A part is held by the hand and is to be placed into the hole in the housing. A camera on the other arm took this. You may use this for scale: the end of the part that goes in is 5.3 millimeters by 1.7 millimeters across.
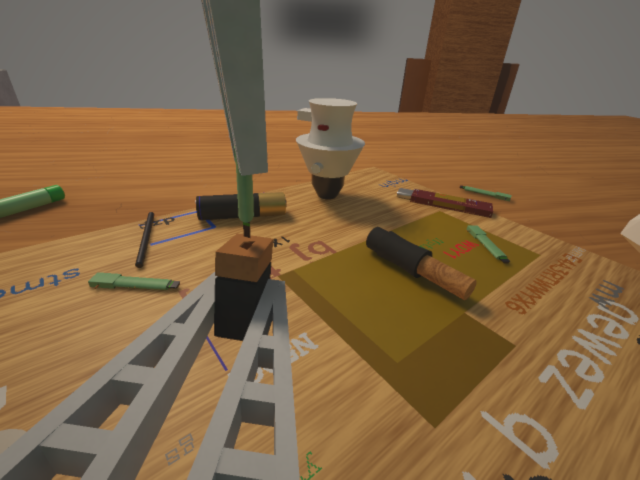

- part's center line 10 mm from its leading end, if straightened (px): [249, 194]
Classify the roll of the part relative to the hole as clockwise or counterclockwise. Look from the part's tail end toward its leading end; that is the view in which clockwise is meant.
counterclockwise
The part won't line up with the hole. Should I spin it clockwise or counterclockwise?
Spin it 18.0° clockwise.
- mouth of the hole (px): [246, 244]
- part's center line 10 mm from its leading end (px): [245, 196]
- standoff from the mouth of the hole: 3 mm
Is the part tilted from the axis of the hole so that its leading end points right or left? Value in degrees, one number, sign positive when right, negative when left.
4.5
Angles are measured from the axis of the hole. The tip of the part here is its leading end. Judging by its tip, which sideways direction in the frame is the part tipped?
Right
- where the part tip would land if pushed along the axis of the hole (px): [246, 244]
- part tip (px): [247, 233]
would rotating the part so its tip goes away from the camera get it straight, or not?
no
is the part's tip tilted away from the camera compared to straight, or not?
yes
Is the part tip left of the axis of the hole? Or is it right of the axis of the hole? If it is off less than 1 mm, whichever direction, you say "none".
none
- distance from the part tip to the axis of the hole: 0 mm
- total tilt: 12.5 degrees
